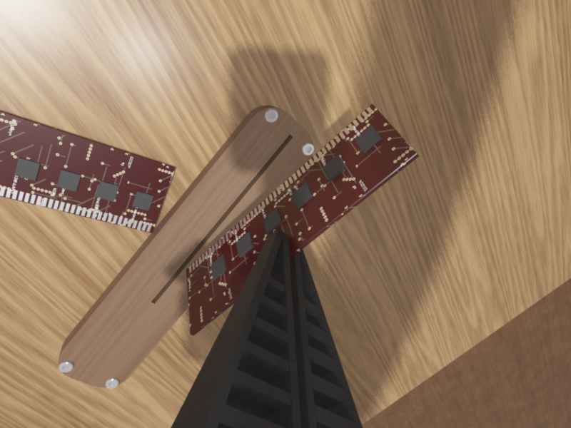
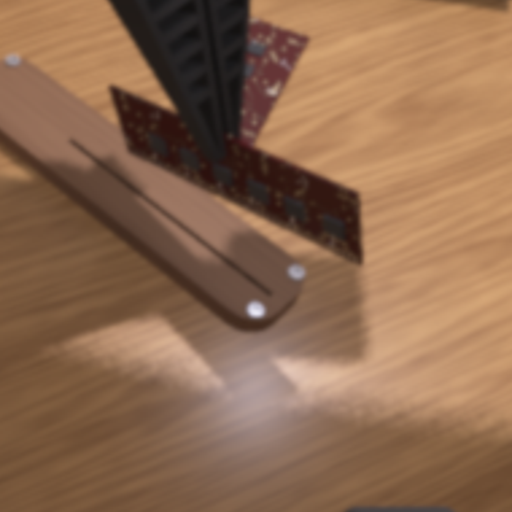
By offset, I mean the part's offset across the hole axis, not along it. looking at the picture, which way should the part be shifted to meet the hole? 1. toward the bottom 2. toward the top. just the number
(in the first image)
1

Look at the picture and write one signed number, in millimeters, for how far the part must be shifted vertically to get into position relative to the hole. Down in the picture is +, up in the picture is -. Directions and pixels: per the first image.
+19.3 mm

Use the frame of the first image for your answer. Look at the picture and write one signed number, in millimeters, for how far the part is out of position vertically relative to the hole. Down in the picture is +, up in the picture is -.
-19.3 mm

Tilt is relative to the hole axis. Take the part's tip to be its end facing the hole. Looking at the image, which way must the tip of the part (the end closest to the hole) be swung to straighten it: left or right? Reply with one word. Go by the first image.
left

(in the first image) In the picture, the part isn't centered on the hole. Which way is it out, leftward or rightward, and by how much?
Rightward, 15.5 mm

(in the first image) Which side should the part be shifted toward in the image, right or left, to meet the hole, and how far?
Left, 15.5 mm

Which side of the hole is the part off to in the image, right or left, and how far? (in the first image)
Right, 15.5 mm

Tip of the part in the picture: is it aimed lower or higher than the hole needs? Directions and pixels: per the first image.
higher
